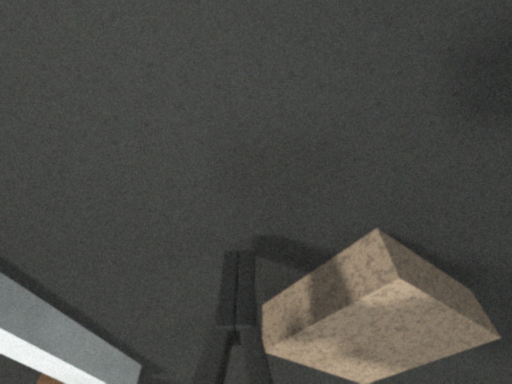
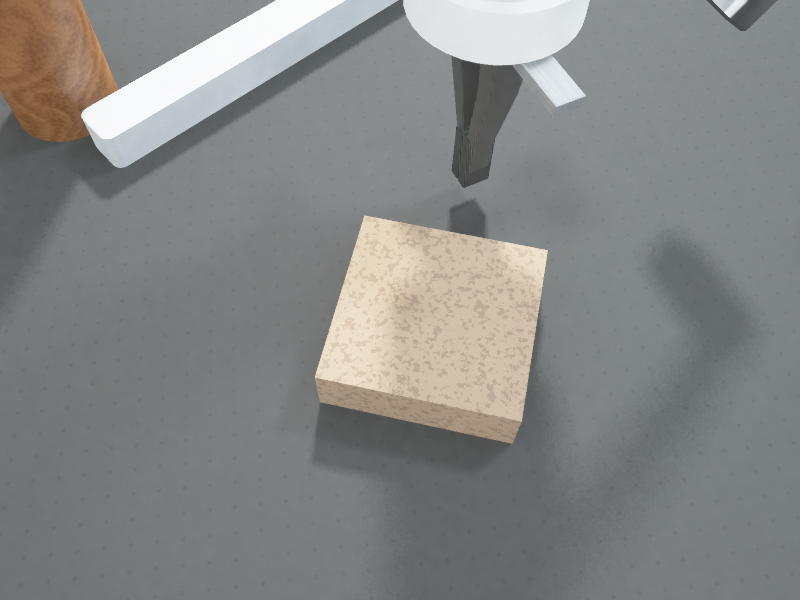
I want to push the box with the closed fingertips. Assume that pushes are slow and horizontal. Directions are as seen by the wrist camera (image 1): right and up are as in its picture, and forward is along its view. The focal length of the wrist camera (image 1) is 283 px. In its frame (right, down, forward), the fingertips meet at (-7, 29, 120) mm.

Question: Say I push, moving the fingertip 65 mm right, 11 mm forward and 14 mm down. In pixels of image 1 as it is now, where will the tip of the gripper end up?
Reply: (381, 285)

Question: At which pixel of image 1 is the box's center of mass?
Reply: (369, 319)

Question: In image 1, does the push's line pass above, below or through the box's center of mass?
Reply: Above it

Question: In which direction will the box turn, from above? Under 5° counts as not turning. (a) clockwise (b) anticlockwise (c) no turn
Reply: a

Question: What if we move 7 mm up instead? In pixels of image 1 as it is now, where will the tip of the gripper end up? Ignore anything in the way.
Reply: (240, 244)
